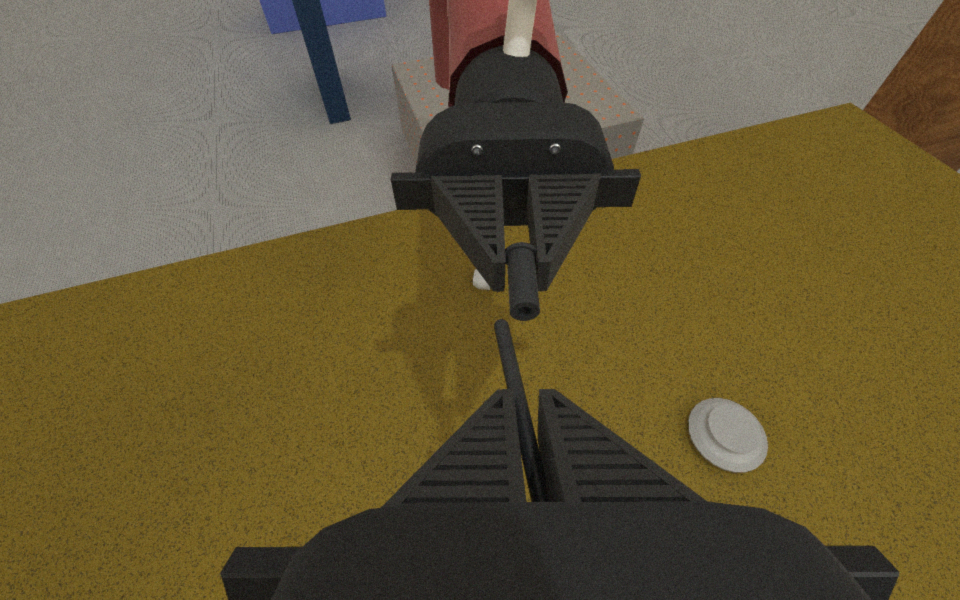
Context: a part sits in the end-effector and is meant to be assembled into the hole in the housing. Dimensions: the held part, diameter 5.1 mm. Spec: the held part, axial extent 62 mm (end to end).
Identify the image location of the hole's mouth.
(524, 311)

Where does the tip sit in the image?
(500, 320)

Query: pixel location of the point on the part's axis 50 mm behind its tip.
(533, 465)

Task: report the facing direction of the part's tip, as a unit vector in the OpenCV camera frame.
[-0.15, -0.74, 0.65]

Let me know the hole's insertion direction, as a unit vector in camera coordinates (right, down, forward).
[0.00, -0.77, 0.64]

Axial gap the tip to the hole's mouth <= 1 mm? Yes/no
No

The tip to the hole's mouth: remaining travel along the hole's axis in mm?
6.0 mm

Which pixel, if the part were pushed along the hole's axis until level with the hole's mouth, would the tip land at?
(499, 306)

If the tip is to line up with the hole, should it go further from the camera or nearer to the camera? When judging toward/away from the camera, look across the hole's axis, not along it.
Further

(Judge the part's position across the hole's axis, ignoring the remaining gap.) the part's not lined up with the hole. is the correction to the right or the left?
to the right

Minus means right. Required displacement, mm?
-8.7 mm

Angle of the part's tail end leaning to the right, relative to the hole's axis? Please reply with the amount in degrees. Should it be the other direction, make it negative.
+9

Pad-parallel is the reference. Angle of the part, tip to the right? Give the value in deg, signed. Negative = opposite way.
-9

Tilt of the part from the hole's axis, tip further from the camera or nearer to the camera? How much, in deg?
Further, 1 degree
